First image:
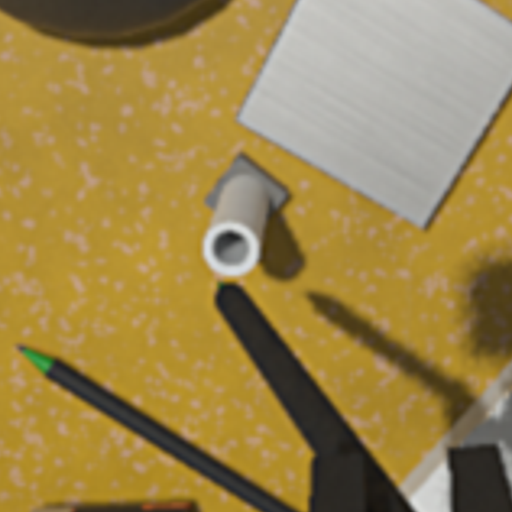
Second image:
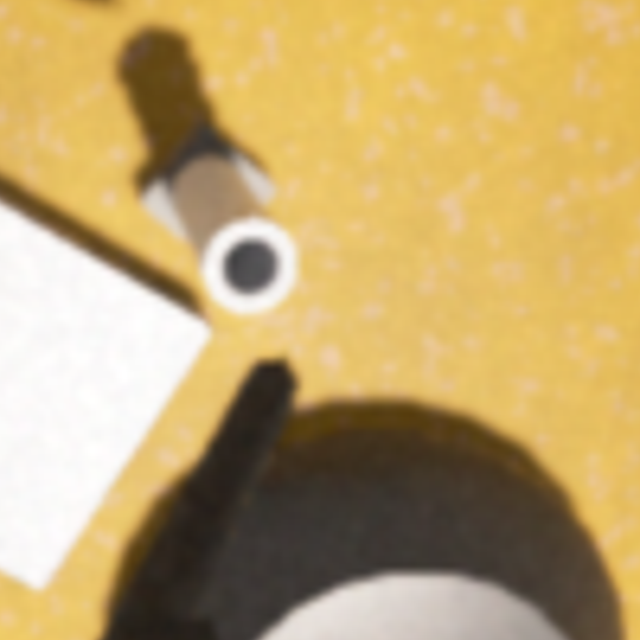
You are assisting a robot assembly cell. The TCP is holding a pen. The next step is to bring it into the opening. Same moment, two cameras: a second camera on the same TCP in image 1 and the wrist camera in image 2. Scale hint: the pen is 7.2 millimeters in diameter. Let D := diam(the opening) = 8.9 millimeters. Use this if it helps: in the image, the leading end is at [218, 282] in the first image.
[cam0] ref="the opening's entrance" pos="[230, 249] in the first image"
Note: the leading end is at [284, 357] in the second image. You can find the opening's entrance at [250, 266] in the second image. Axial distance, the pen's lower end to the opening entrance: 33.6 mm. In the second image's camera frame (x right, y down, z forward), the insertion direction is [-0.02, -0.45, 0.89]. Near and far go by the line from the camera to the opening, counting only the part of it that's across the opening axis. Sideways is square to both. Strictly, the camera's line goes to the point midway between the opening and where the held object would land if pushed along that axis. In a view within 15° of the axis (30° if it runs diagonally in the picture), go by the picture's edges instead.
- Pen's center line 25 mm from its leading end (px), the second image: [253, 419]
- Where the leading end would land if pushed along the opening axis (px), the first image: [231, 236]
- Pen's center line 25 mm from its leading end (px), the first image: [246, 321]
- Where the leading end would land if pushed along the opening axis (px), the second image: [246, 288]
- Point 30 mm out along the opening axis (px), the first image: [219, 291]

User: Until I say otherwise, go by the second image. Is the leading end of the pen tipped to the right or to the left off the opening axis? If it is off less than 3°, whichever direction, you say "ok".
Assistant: Right

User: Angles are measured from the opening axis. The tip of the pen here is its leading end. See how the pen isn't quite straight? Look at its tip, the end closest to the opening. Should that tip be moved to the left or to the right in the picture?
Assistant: Left
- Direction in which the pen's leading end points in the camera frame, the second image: [0.29, -0.43, 0.86]

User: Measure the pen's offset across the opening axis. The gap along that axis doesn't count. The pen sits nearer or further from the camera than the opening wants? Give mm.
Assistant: Further, 2.6 mm.

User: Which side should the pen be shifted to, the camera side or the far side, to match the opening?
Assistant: The camera side, 2.6 mm.

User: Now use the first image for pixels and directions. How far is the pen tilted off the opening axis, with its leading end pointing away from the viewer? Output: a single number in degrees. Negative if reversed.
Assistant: +6.3

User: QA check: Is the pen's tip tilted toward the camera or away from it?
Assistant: The tip is tilted 6.3° away from the camera.

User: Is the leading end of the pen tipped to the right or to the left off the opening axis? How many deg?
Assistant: 17.0° left

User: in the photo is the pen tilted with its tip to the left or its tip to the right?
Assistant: left
